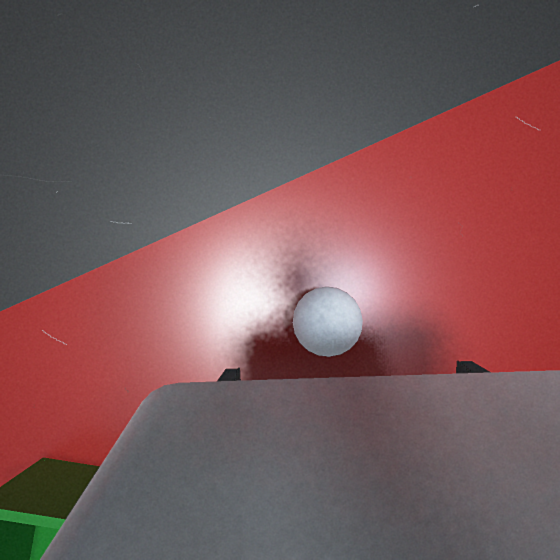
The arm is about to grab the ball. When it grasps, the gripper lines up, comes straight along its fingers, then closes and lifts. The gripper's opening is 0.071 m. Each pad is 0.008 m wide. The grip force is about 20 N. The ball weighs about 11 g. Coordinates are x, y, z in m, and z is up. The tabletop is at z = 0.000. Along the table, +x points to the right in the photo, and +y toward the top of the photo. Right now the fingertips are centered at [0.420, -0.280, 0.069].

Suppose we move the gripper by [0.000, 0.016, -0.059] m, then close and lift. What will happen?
It's held firmly, and lifts cleanly.
